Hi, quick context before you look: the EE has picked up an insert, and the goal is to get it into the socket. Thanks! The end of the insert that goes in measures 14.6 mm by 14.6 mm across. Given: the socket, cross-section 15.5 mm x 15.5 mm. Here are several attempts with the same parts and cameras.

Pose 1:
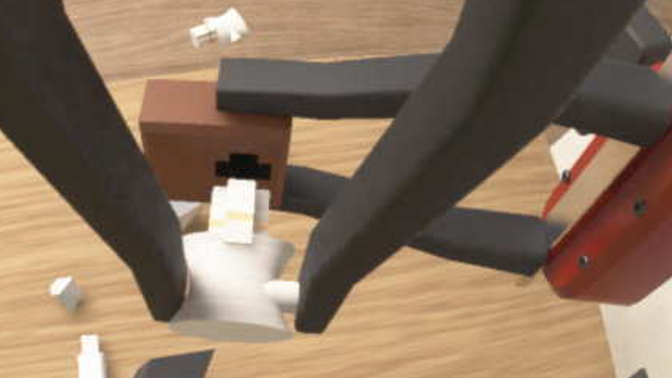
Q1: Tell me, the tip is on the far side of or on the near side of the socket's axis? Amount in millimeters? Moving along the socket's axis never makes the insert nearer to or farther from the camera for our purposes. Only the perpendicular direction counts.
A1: 0.0 mm
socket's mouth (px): (243, 170)

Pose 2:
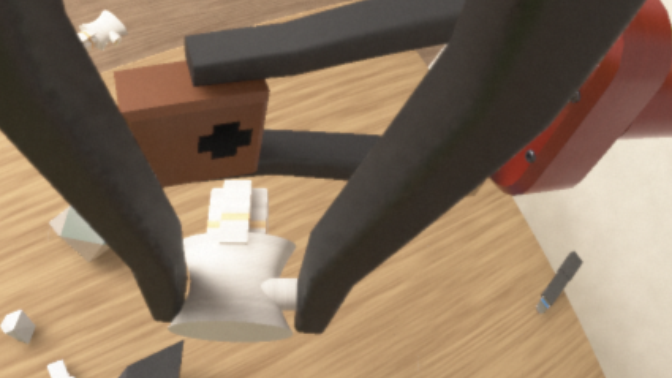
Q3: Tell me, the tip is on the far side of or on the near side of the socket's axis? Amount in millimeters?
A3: far side, 1.6 mm
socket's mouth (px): (225, 141)

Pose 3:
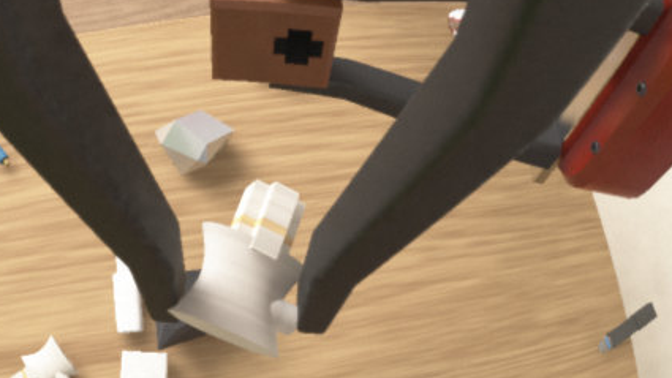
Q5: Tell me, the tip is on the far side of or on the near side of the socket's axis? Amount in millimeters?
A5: near side, 0.7 mm
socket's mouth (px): (298, 47)

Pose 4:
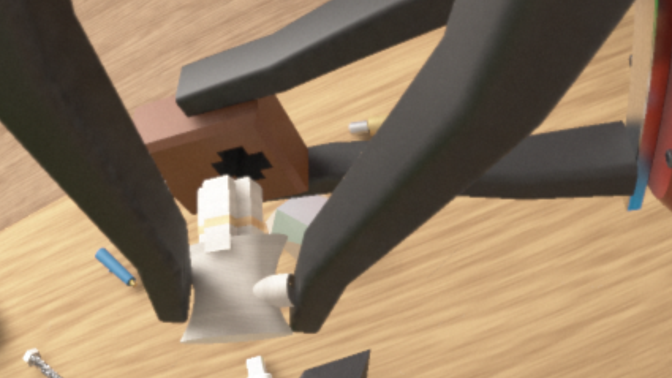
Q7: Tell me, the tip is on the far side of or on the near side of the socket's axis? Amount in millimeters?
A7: near side, 4.5 mm
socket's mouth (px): (241, 165)

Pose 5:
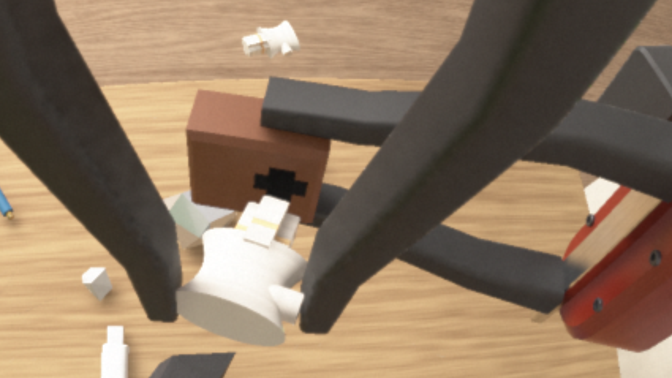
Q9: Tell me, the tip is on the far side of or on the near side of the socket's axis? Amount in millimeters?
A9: 0.0 mm
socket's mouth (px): (280, 185)

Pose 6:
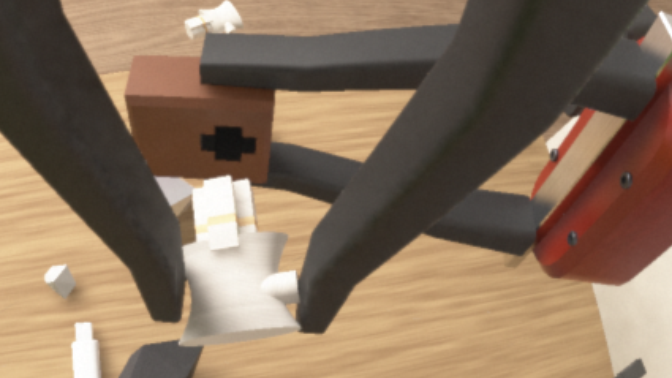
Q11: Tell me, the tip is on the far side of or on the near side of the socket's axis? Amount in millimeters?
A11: near side, 2.1 mm
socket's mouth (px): (228, 144)
